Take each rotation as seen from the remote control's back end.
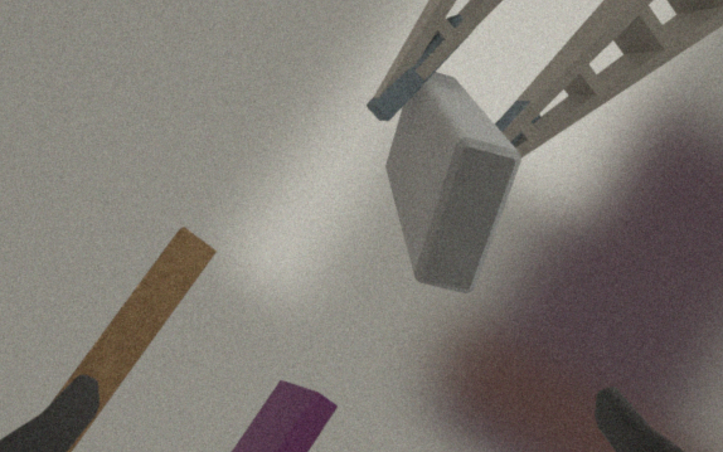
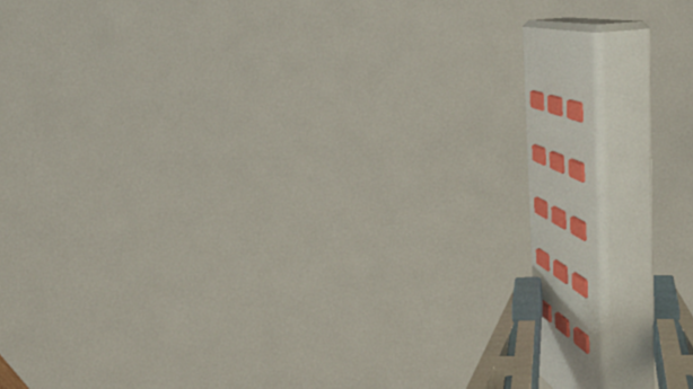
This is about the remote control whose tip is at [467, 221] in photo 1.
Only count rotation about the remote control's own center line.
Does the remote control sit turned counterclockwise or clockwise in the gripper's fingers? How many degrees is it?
clockwise, 32°
